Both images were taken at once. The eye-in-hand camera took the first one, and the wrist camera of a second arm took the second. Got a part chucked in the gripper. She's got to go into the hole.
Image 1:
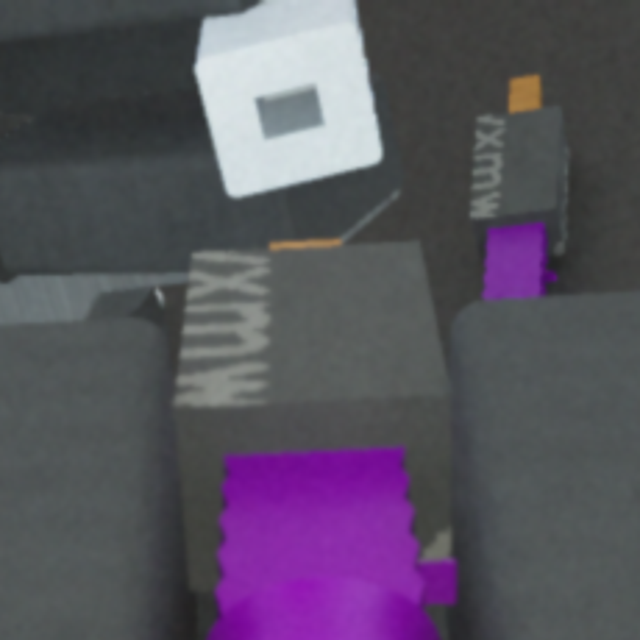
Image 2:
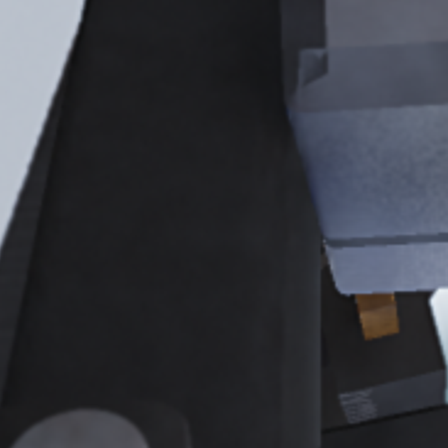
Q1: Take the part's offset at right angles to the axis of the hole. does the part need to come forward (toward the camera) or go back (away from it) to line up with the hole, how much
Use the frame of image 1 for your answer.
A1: forward, 3.1 mm
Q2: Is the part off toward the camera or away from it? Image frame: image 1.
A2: away
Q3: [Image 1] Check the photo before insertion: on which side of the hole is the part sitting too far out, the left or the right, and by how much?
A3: The right, 0.7 mm
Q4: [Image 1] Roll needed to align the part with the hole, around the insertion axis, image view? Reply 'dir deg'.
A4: ccw 11
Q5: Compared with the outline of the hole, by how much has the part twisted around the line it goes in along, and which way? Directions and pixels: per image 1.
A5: Clockwise, 11°.
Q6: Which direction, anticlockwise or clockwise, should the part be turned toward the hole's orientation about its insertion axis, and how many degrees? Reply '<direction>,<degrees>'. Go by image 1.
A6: anticlockwise,11
